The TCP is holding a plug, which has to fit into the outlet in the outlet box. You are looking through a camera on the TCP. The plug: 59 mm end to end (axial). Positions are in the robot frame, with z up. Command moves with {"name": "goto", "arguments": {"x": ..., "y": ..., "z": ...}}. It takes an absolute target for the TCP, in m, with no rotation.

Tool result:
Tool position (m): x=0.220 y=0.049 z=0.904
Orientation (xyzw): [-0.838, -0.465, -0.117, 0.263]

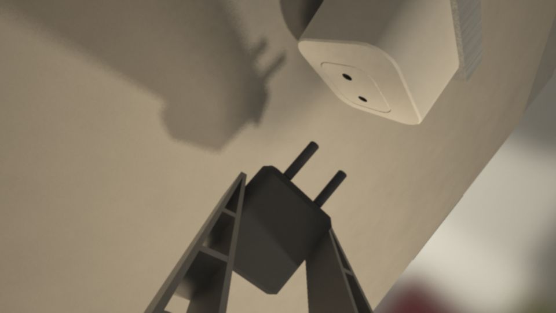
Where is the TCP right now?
x=0.220 y=0.049 z=0.904

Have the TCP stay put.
{"name": "goto", "arguments": {"x": 0.220, "y": 0.049, "z": 0.904}}
